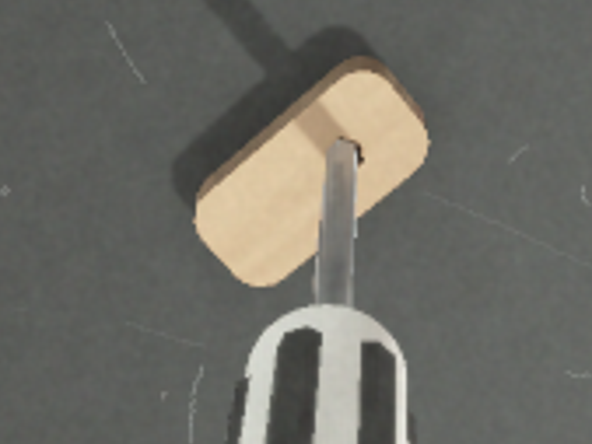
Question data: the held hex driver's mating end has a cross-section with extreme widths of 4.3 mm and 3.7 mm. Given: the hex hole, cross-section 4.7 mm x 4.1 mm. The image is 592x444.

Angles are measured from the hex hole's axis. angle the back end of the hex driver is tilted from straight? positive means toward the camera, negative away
+3°

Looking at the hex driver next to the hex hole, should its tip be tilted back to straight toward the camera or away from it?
Its tip should be tilted back toward the camera.

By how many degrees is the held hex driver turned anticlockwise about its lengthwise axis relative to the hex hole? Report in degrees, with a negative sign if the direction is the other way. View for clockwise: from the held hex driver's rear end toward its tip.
0

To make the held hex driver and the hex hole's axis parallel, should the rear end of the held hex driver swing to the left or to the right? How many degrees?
2 degrees right
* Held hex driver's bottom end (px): [342, 154]
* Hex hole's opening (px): [345, 155]
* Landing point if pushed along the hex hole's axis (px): [342, 153]
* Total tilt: 4 degrees
